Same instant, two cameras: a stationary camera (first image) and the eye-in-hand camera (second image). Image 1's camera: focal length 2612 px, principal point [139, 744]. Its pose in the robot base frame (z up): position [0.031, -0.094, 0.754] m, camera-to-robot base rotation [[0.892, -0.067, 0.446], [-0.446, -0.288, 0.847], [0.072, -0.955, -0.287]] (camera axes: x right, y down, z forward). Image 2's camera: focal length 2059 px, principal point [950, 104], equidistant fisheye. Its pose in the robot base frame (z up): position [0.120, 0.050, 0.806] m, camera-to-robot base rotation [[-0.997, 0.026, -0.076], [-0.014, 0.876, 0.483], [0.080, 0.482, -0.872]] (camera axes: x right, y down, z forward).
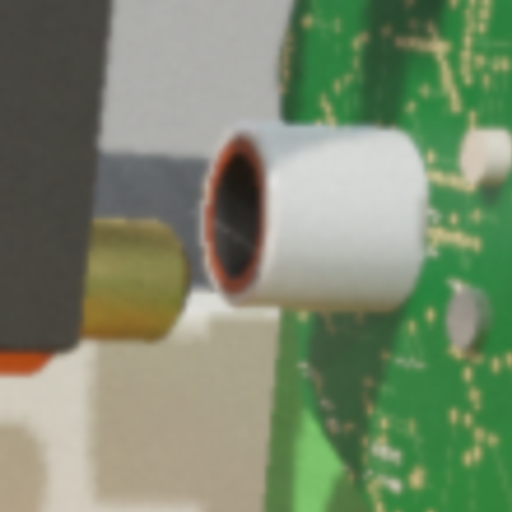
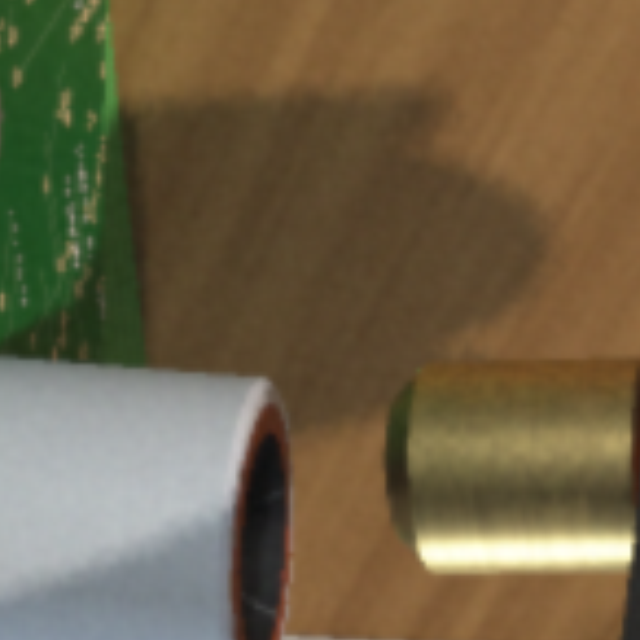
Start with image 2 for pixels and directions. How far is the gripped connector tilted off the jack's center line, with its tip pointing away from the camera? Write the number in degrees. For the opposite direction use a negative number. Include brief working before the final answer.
If it were straight, the gripped connector would be seen about 82° from end-on
It's seen about 76° from end-on
Its rear end leans 82 - 76 = 6° nearer to the camera, so its tip points further from the camera
=> 6
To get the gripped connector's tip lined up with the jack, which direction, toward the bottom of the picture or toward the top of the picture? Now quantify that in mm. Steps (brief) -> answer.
Tip at [402, 467], jack at [263, 547]
Gap along the axis ≈ 6.1 mm
Pushed straight in, it lands at [284, 459]
Its miss has a component of 89.3 px toward the top of the picture
Scale that way ≈ 20.18 px/mm
Offset = 89.3 / 20.18 = 4.4 mm
=> Down, 4.4 mm
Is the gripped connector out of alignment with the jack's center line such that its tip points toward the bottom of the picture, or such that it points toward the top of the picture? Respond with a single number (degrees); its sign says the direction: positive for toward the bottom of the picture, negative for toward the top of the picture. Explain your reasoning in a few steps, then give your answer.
Tip at [402, 467]
10 mm back along its center line: [598, 464]
If it were straight, that would be at [600, 479]
The difference has a component of 14.4 px toward the top of the picture
At about 19.98 px/mm, that's 14.4 / 19.98 = 0.7 mm
Its rear end leans asin(0.7 / 10) = 4° that way, so its tip points toward the bottom of the picture
=> 4
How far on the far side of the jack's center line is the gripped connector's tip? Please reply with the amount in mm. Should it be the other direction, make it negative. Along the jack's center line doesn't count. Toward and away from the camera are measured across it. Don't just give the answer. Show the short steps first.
Image 2: tip at [402, 467], jack at [263, 547]
Image 1: tip at [170, 283], jack at [236, 216]
Let g be the gap along the axis, d the offset away from image 2's camera, and s the offset downward in image 2
s ≈ -4.4 mm
In image 2 it looks 6.8 mm out along the axis: 0.98 g + 0.2 d = 6.8
In image 1 it looks 6.1 mm across the axis (down is positive): 0.69 d - 0.72 s = 6.1
Solving: g = 6.1 mm, d = 4.2 mm
=> 4.2
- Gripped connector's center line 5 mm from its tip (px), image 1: [121, 281]
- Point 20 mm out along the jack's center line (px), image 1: [24, 208]
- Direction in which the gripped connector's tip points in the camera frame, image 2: [-1.00, 0.04, -0.03]
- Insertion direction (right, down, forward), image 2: [-0.99, -0.06, -0.12]
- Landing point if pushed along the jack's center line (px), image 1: [233, 285]
